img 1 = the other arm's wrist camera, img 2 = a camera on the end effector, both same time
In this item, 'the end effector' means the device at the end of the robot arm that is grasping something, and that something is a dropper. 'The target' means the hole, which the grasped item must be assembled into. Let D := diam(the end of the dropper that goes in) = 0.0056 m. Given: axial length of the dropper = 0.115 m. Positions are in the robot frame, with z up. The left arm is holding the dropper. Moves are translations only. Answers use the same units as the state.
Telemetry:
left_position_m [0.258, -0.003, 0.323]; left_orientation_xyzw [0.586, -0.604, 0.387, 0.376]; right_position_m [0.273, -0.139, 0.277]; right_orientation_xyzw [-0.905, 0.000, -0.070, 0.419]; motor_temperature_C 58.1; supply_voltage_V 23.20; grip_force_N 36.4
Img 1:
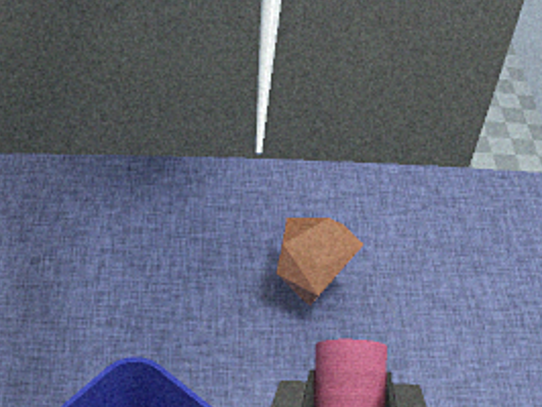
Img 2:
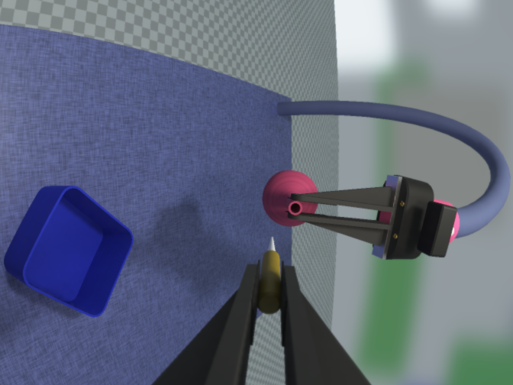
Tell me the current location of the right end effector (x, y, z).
[0.273, -0.139, 0.277]
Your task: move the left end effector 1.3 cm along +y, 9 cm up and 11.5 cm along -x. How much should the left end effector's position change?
[-0.115, 0.013, 0.090]
